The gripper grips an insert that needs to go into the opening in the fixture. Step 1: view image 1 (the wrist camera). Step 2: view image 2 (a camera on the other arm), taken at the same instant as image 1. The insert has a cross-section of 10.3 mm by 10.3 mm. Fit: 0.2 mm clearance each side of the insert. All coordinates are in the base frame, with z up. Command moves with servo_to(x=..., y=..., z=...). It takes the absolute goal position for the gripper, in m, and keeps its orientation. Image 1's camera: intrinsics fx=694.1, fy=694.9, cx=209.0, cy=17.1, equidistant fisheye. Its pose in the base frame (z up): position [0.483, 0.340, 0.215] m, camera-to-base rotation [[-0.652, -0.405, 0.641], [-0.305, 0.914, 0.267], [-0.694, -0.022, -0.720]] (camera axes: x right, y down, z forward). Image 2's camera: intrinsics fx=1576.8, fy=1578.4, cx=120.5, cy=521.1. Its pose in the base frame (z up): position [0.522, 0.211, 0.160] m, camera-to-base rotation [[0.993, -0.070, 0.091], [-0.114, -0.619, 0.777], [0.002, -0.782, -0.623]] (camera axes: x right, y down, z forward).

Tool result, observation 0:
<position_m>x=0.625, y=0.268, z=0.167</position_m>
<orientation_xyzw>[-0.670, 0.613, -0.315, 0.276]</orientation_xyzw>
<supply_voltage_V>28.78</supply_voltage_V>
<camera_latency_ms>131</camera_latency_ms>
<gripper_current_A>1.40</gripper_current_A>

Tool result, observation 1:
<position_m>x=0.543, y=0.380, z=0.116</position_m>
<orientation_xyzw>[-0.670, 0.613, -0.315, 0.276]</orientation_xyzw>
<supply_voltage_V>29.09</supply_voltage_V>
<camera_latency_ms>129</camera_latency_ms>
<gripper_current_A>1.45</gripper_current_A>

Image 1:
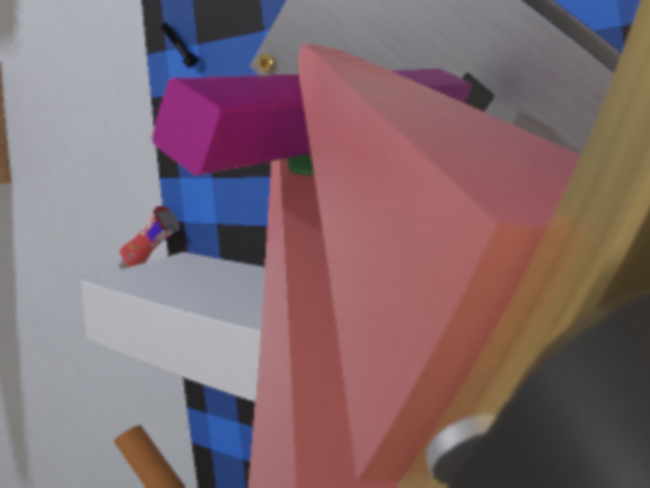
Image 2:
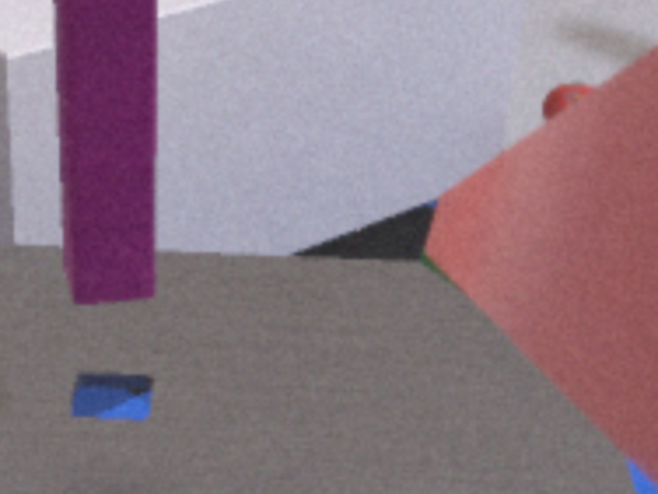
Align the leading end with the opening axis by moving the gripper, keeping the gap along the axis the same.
servo_to(x=0.544, y=0.383, z=0.116)
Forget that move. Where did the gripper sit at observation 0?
x=0.625, y=0.268, z=0.167
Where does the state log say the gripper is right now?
x=0.543, y=0.380, z=0.116
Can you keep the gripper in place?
servo_to(x=0.543, y=0.380, z=0.116)
